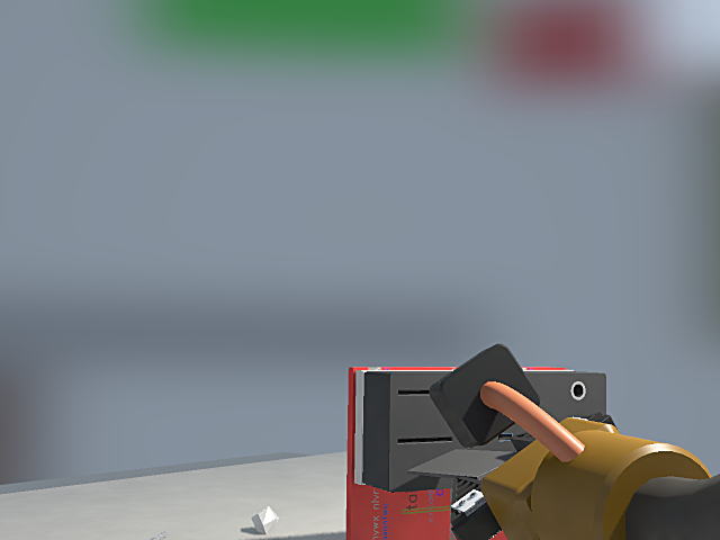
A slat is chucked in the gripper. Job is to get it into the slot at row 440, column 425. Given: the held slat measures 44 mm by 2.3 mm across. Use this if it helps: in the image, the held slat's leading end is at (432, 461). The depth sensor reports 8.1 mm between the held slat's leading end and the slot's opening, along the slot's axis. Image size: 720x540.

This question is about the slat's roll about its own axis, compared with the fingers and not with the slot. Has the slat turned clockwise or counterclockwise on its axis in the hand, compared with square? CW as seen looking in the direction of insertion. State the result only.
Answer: clockwise

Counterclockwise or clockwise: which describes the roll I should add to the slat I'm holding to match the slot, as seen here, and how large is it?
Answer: Clockwise, 17°.

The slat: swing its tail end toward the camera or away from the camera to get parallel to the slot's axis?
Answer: toward

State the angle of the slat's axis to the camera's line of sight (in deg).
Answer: 35

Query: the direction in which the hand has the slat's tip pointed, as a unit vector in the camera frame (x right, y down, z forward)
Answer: [-0.51, 0.14, 0.85]

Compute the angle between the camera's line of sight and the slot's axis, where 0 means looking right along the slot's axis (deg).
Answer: 32

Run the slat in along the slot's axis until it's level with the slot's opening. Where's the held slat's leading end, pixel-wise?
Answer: (426, 459)

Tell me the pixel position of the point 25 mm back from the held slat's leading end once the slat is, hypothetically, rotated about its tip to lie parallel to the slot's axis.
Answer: (451, 465)

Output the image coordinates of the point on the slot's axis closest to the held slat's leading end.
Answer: (431, 441)

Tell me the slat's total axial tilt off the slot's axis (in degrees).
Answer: 6

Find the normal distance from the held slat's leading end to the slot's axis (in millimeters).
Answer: 13.7
